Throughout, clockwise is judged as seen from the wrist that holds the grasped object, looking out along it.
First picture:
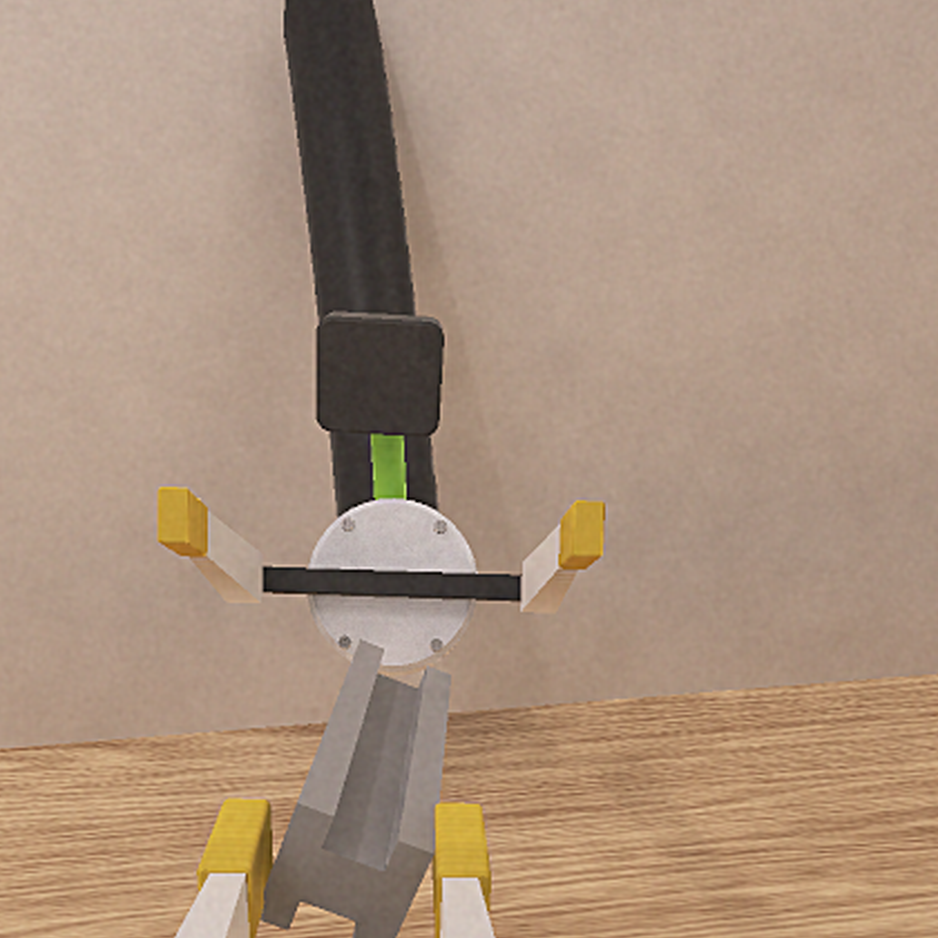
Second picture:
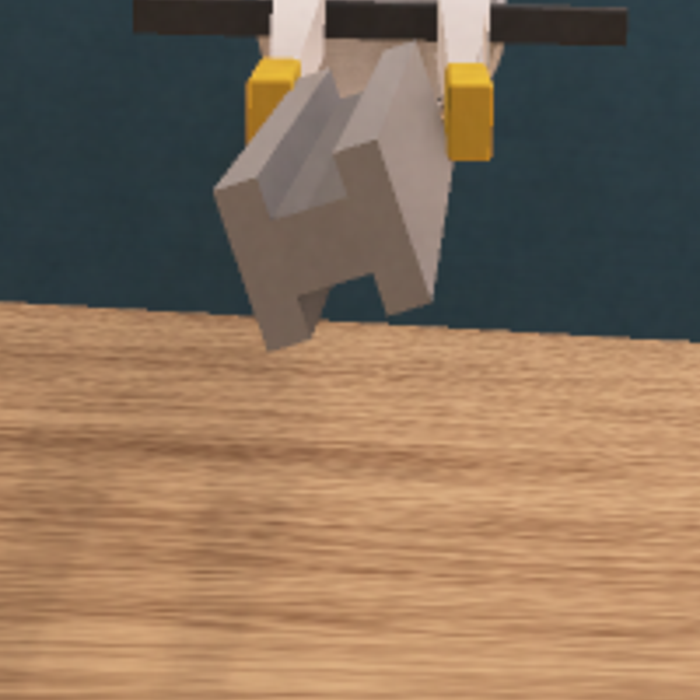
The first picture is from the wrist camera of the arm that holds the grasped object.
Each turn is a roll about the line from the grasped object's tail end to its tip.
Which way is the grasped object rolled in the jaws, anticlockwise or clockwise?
Clockwise

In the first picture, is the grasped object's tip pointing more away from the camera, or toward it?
Away

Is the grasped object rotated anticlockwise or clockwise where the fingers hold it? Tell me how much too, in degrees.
Clockwise, 20 deg
